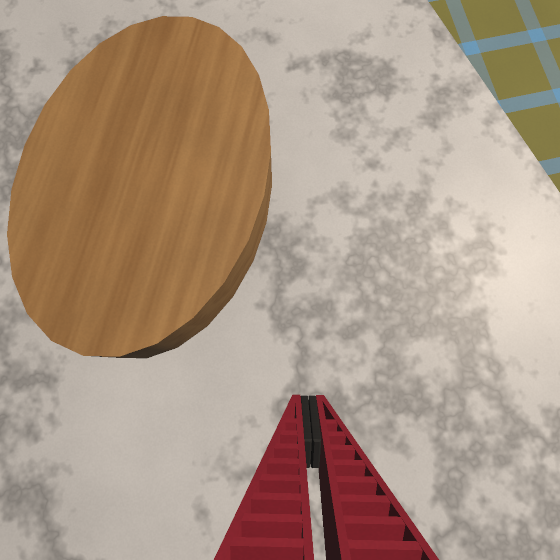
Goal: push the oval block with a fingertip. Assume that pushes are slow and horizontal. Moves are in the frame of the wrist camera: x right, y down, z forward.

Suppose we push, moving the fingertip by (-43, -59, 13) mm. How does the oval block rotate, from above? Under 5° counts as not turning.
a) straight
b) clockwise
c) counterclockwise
a

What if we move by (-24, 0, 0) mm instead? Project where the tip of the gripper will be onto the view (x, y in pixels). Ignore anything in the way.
(237, 407)

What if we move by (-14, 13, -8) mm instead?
(265, 457)

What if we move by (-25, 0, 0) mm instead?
(233, 407)
